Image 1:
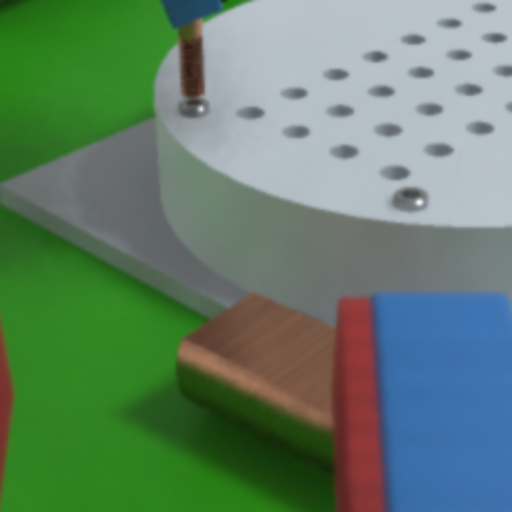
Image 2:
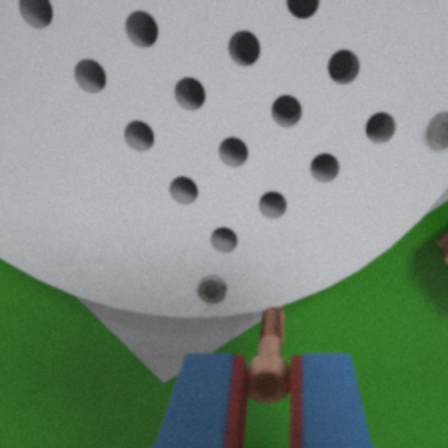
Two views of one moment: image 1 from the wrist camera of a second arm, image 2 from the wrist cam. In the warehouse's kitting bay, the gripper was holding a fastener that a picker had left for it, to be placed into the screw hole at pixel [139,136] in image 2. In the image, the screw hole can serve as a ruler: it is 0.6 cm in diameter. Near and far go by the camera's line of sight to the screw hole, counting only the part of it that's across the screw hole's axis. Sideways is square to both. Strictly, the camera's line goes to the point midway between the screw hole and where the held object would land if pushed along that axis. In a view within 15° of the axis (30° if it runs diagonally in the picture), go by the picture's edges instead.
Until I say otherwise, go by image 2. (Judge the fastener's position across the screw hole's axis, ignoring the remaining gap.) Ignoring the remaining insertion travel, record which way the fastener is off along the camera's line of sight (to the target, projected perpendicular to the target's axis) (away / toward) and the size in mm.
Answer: Away, 18.6 mm
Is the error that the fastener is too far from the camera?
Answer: Yes
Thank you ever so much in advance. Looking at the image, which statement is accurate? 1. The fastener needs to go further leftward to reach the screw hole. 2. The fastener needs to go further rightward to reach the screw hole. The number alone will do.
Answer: 1
